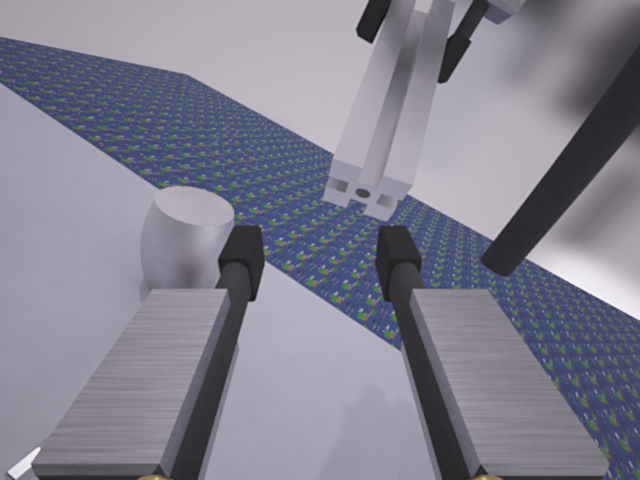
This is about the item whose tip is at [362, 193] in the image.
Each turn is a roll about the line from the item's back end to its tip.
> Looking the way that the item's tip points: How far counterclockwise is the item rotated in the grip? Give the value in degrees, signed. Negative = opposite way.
-7
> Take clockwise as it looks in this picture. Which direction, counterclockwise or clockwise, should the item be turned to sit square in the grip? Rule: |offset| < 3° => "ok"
clockwise
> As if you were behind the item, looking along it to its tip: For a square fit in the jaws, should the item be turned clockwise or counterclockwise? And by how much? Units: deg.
counterclockwise, 7°
